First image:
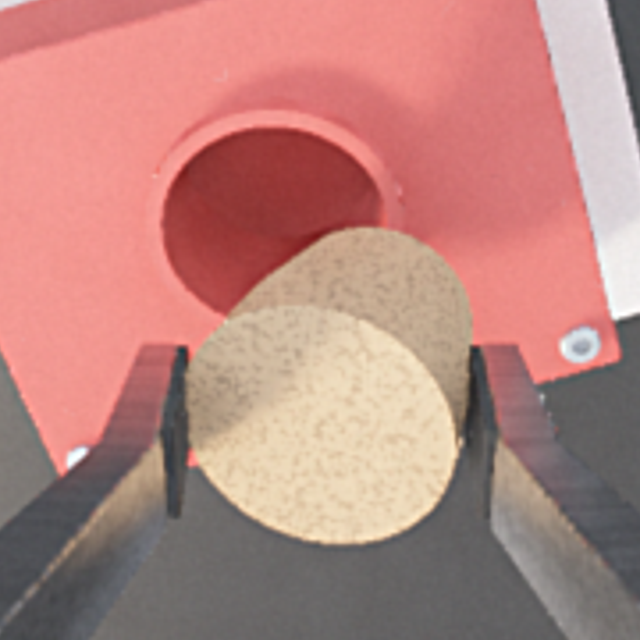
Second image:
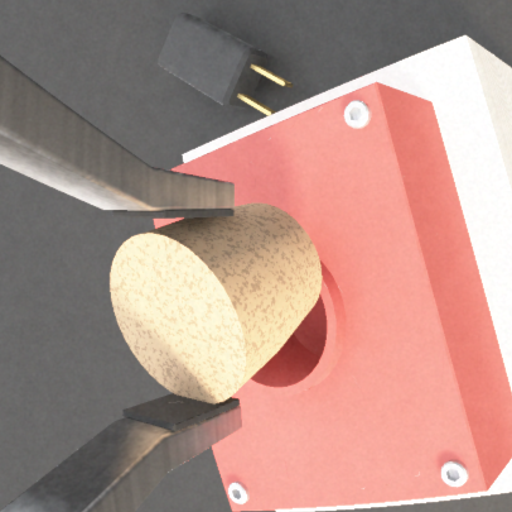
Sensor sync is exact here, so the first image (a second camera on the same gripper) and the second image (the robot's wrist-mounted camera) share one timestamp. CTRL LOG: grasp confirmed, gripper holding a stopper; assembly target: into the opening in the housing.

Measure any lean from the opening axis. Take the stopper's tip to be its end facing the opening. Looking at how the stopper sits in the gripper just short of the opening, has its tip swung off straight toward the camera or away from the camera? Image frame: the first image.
Its tip has swung 2° away from the camera.
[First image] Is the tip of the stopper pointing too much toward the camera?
No
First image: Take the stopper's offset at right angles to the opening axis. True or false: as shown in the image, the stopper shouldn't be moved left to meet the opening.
False
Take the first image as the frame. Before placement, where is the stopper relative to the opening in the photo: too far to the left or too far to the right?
It's too far to the right.
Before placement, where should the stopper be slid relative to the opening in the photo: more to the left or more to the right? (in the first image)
It should be slid more to the left.
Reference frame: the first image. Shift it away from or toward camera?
Toward
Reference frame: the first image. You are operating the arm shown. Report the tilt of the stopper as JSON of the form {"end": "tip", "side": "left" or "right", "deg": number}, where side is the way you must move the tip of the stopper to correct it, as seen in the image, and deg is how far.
{"end": "tip", "side": "left", "deg": 16}
